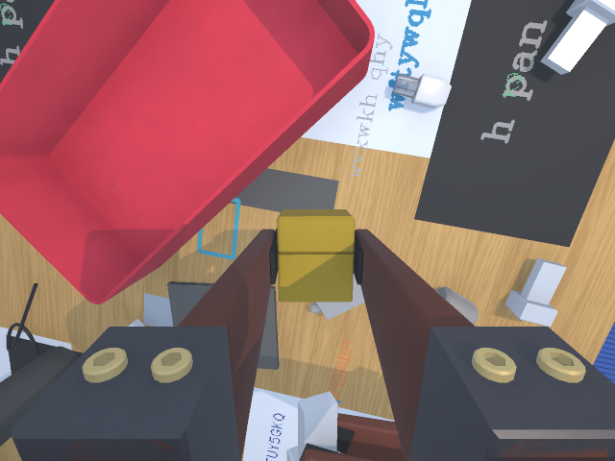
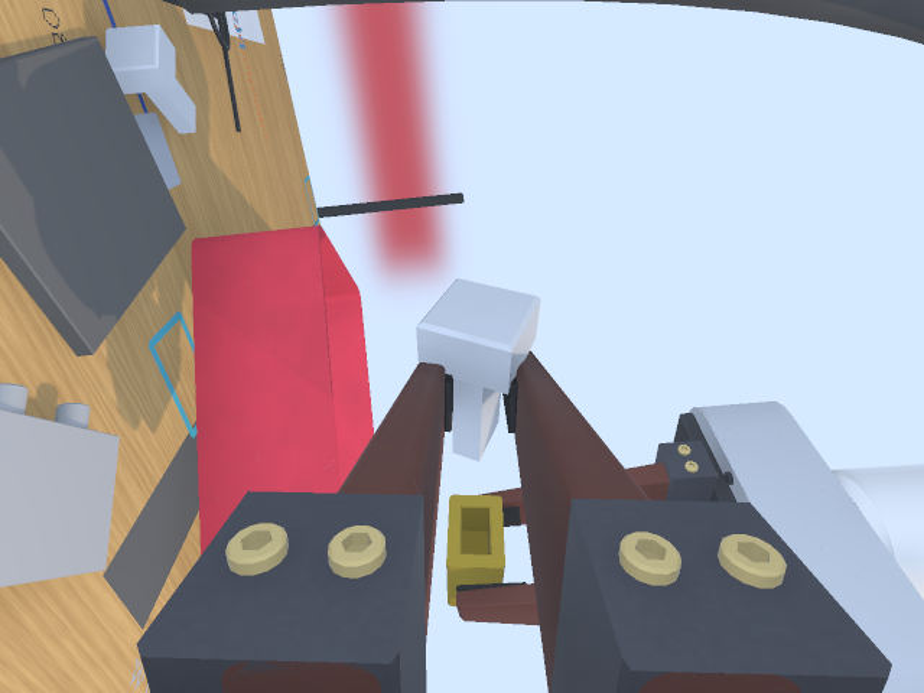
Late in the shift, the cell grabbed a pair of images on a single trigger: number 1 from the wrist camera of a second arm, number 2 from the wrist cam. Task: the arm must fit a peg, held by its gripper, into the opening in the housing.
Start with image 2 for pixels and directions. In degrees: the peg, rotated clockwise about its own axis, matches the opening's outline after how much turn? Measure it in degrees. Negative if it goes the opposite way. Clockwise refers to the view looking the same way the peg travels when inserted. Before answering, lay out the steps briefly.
Across its tip, its midline runs from (463,432) to (489,441)
Matched to the opening, that would run from (462,436) to (490,437)
So it's rolled about 22° clockwise
=> -22
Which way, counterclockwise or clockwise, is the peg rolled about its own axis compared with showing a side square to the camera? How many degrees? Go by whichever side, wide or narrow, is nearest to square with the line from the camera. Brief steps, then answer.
Across its tip, its midline runs from (463,432) to (489,441)
Square to the camera, that would run from (462,436) to (490,437)
So it's rolled about 20° clockwise
=> 20° clockwise
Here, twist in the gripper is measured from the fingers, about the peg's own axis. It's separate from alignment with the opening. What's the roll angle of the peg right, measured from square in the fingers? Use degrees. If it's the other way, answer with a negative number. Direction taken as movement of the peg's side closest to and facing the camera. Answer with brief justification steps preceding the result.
Across its tip, its midline runs from (463,432) to (489,441)
Square in the fingers, that would run from (462,436) to (490,437)
So it's rolled about 22° left
=> -22
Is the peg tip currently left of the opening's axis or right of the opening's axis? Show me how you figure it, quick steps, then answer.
Tip at (476,436), opening at (475,529)
Gap along the axis ≈ 53.6 mm
Pushed straight in, it lands at (472,532)
Its miss has a component of 3.0 px left
Scale that way ≈ 2.73 px/mm
Offset = 3.0 / 2.73 = 1.1 mm
=> left
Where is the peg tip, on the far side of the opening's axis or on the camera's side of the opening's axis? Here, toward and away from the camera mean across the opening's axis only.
camera's side
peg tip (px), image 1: (317,401)
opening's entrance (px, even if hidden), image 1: (314,291)
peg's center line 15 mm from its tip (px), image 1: (317,430)
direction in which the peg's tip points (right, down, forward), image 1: [0.00, -0.98, -0.20]
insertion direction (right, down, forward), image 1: [0.00, -0.98, -0.20]
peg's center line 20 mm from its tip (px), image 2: (478,387)
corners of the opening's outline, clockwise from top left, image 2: (462,506), (489,507), (490,553), (460,552)
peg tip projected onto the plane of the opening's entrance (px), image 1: (318,290)
